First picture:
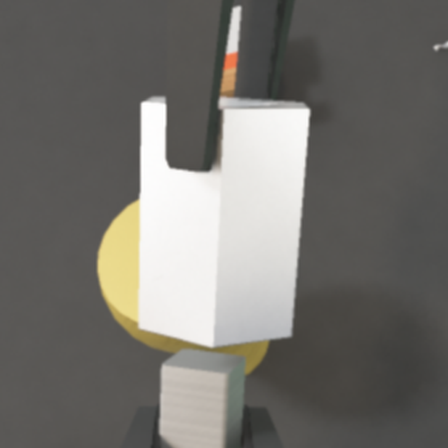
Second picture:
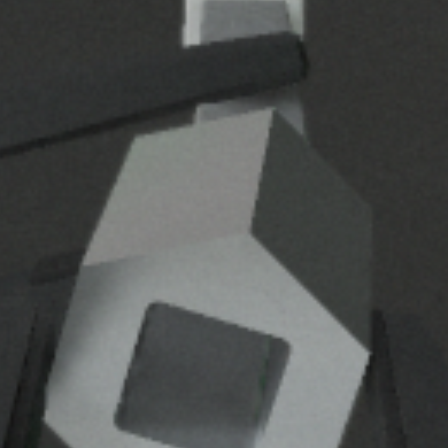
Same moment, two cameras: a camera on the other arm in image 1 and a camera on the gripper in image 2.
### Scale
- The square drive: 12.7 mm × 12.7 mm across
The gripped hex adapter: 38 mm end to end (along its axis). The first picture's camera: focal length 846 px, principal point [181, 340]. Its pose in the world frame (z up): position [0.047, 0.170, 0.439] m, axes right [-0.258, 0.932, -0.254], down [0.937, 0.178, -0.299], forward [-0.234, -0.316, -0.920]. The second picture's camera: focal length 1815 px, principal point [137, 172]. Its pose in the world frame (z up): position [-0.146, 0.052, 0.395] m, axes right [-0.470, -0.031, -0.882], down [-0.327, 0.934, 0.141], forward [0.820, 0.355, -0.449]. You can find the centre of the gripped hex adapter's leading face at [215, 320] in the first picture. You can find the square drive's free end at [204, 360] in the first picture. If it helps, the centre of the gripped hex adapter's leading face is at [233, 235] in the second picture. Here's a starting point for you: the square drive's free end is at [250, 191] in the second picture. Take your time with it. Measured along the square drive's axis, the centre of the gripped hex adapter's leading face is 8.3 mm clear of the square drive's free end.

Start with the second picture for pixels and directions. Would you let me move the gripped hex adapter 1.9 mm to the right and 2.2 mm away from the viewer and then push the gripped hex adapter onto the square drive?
No. That move goes the wrong way. Swing the gripped hex adapter's rear end 4.6 degrees to the right, pivoting on its leading end. Twist it 14.9 degrees anticlockwise, as seen from its rear end. Shift the gripped hex adapter 1.9 mm to the right and 2.2 mm toward the viewer. Then guide it straight on.
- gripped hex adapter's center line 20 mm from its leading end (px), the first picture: [221, 209]
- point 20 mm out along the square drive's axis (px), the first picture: [209, 252]
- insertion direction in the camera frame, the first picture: [-0.04, 0.97, 0.25]
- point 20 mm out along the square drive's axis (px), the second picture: [253, 252]
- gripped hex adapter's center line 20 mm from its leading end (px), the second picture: [218, 307]
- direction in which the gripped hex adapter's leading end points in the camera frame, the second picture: [0.13, -0.32, 0.94]
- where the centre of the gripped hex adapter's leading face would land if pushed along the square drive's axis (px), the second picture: [233, 210]
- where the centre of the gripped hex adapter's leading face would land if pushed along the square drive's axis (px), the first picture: [213, 364]
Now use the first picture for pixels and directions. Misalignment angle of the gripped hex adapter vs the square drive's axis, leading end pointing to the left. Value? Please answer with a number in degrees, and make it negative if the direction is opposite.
0.0
